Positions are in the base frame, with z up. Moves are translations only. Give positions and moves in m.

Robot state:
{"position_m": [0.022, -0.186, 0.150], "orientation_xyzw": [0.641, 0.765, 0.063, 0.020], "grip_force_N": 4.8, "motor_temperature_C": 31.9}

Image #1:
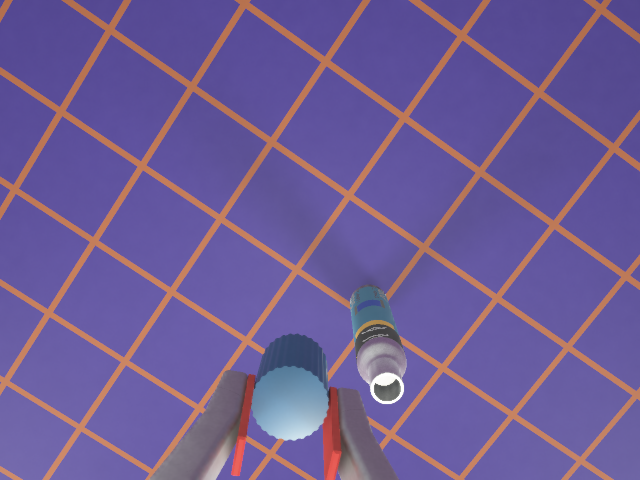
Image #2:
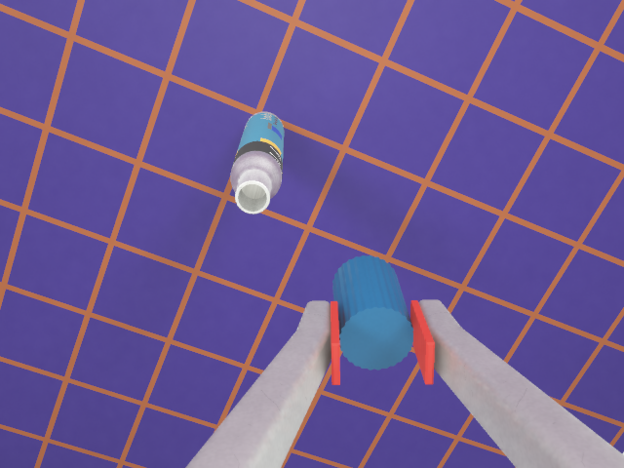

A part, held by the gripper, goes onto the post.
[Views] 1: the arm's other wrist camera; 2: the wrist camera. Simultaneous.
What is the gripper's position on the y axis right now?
-0.186 m
